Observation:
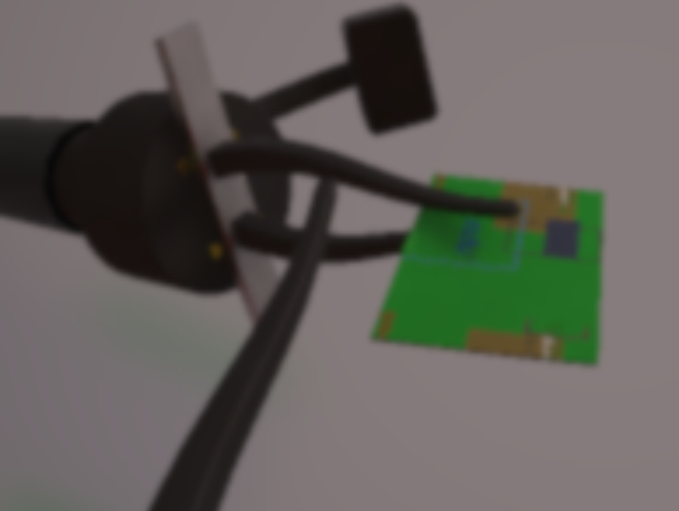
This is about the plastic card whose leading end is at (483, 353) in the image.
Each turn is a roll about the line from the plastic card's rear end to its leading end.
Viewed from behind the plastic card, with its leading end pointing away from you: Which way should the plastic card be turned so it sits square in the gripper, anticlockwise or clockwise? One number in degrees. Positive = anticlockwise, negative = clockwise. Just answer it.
-15
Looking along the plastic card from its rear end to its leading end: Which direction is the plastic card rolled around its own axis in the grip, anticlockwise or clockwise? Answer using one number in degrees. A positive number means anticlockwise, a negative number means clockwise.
15
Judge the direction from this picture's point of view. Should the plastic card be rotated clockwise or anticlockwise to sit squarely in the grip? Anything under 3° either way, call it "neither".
Anticlockwise
